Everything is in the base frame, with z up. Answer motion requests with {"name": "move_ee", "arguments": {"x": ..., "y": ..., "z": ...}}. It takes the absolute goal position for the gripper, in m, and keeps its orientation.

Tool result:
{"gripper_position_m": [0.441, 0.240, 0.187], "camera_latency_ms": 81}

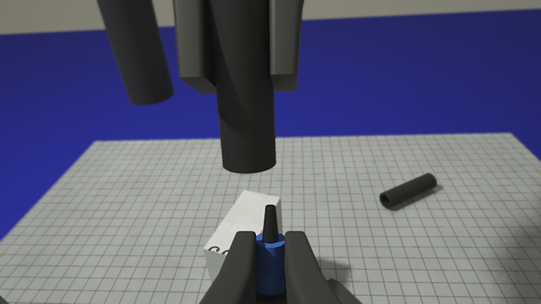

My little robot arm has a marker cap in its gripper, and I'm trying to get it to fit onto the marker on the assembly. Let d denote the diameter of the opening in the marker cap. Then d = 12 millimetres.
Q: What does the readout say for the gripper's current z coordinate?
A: 0.187 m
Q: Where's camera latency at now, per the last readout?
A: 81 ms
